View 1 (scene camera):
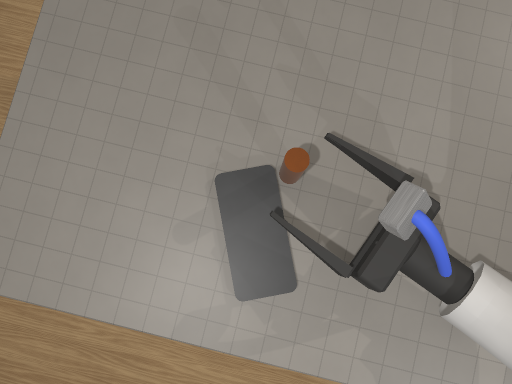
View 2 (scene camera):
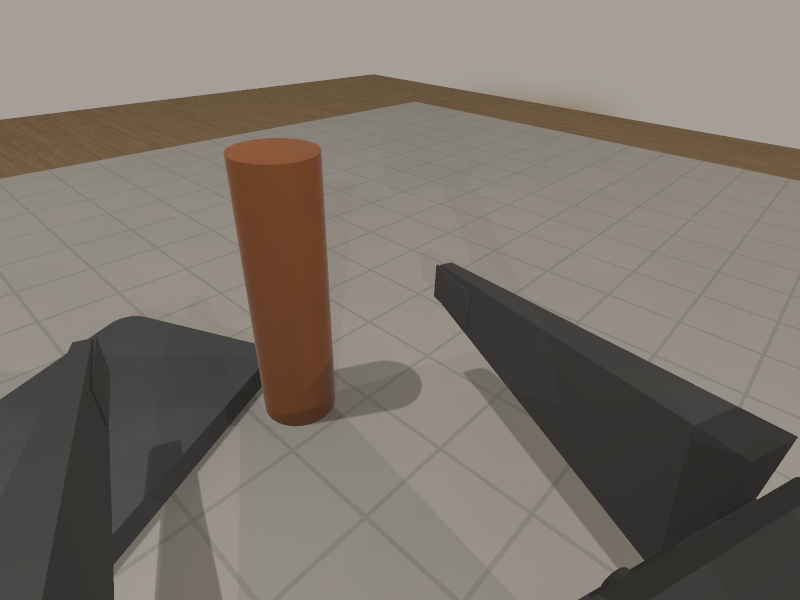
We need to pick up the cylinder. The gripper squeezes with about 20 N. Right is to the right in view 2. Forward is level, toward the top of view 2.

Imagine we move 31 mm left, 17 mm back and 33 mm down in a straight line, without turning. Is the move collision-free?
No.
